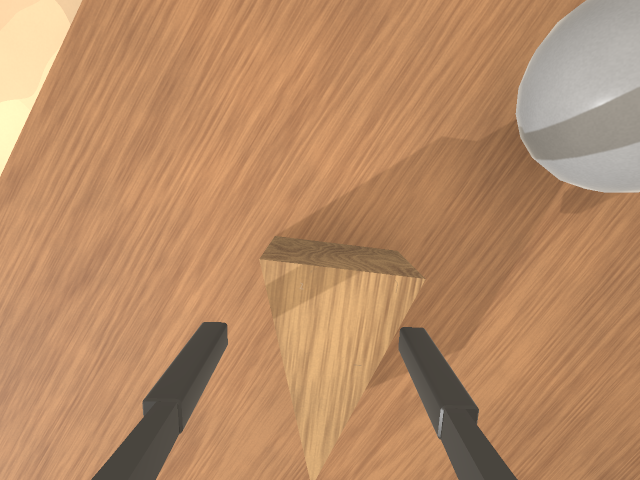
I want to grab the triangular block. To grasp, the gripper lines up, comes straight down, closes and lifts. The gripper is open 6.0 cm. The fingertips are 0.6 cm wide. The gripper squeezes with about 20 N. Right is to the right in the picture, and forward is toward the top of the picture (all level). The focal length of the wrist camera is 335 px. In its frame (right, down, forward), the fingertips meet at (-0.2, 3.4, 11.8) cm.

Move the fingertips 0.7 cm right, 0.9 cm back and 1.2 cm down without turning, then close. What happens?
It's held firmly, and lifts cleanly.

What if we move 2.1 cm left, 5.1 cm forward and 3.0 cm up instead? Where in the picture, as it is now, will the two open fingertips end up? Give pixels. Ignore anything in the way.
(93, 191) and (351, 199)

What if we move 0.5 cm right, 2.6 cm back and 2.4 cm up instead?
(227, 453) and (428, 457)

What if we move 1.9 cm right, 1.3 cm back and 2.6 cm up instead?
(272, 421) and (484, 426)

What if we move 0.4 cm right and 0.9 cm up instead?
(231, 348) and (416, 352)

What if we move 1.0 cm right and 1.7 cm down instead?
(264, 313) and (414, 317)
